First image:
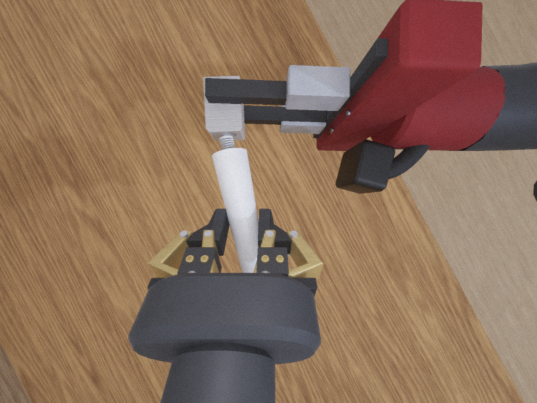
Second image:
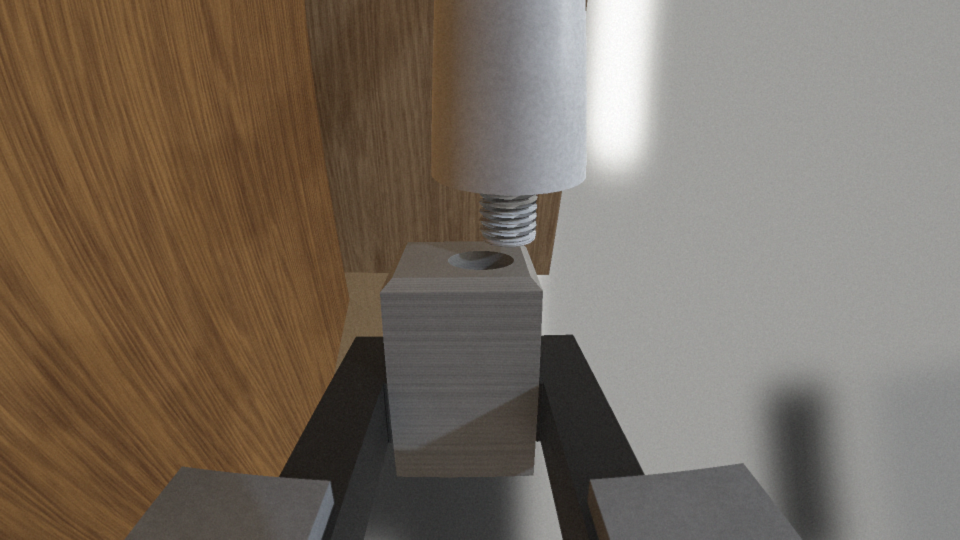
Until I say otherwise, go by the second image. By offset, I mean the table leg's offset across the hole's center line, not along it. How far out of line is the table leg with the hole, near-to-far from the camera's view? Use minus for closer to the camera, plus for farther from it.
+1.5 mm

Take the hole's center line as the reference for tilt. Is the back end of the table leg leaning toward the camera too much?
Yes

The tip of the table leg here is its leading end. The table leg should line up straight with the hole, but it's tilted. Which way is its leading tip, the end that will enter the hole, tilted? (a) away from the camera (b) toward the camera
a

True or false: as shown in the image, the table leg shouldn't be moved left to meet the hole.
False

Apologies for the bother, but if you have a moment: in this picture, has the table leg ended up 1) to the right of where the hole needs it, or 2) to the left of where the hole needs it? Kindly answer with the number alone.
1

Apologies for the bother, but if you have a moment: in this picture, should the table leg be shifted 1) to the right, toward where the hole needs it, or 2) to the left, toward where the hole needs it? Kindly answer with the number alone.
2
